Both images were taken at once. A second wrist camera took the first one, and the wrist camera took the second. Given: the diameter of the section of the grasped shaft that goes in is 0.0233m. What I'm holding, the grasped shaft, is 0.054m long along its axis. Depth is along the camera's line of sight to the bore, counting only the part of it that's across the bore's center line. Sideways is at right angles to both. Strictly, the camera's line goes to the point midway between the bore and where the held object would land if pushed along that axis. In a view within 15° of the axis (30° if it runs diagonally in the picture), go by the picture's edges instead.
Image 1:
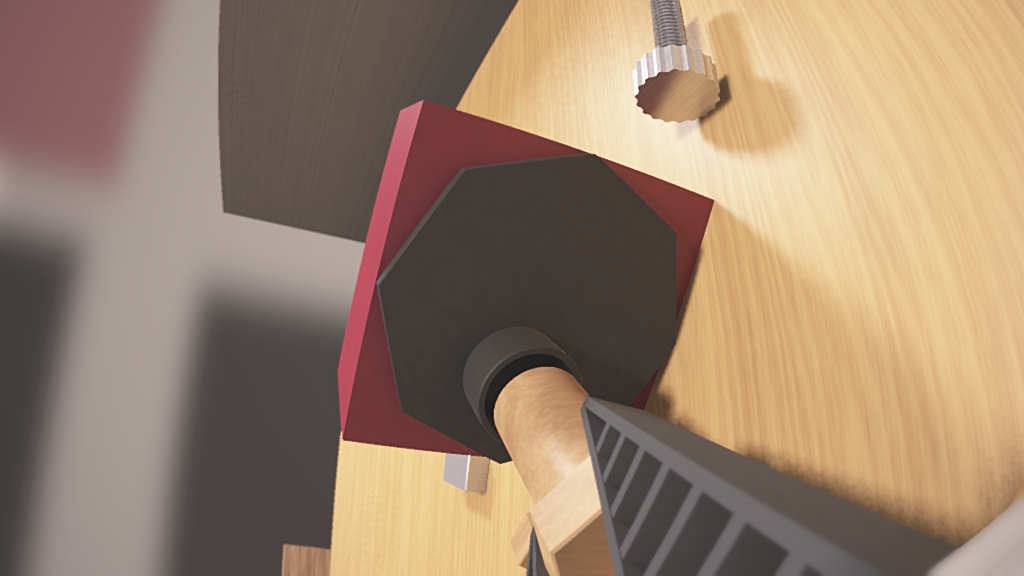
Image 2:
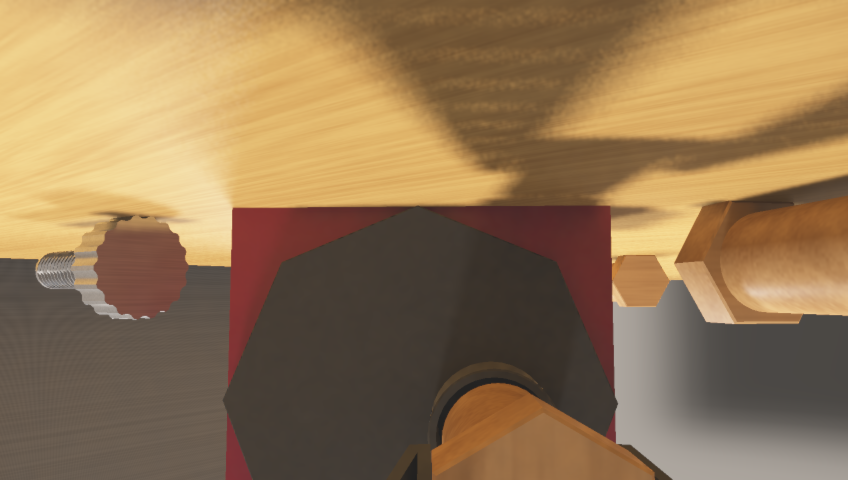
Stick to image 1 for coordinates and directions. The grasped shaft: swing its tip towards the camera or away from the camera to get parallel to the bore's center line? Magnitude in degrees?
Away, 1 degree
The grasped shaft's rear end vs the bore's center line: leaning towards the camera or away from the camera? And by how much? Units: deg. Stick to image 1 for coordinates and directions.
Away, 1 degree
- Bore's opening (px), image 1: (532,399)
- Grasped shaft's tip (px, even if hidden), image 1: (536,404)
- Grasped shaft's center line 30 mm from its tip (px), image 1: (582,474)
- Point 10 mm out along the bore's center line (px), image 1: (546,417)
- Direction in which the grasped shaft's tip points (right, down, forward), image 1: [-0.28, -0.31, 0.91]
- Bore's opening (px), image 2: (495,437)
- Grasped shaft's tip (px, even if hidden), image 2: (497,438)
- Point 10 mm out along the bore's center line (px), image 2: (498,448)
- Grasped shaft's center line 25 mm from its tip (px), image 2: (513,473)
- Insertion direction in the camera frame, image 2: [0.05, 0.08, 1.00]
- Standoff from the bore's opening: 2.4 mm
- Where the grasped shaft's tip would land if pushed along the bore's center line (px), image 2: (496,435)
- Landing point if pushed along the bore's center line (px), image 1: (533,400)
